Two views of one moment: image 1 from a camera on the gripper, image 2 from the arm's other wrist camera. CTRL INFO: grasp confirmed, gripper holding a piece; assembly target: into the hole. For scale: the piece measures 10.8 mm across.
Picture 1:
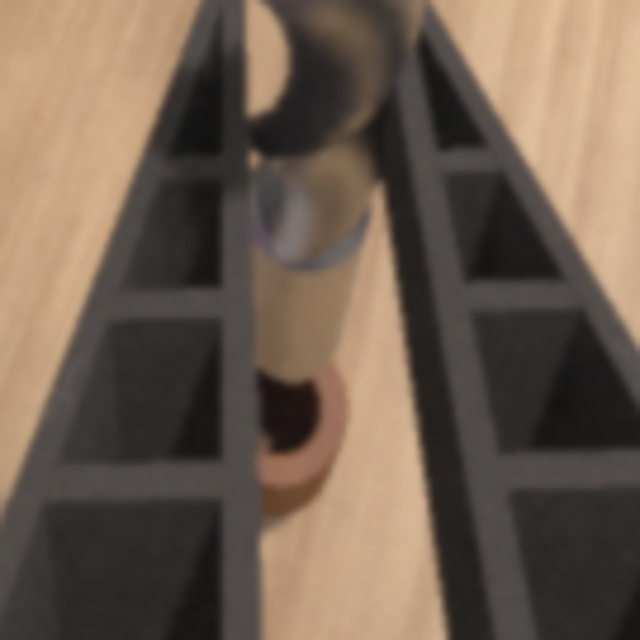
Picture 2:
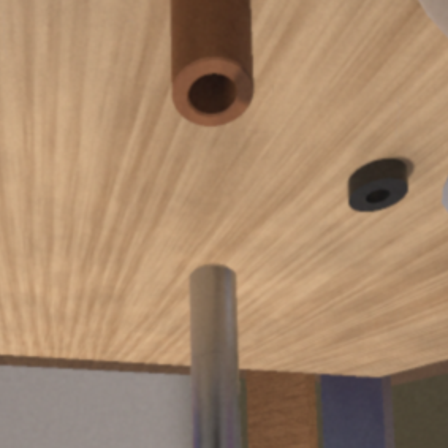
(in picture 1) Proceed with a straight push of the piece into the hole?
No. Move the piece 1 mm left and 2 mm down in the image. Then slide it straight in.
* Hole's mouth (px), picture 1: (279, 407)
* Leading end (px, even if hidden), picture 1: (293, 329)
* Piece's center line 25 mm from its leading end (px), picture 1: (299, 275)
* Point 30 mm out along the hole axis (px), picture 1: (283, 367)
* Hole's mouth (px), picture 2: (212, 96)
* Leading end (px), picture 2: (212, 272)
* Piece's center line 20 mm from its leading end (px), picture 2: (214, 358)
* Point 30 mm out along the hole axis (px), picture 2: (215, 220)
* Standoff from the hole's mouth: 41 mm
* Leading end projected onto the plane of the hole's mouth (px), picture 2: (208, 103)
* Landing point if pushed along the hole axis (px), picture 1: (285, 390)
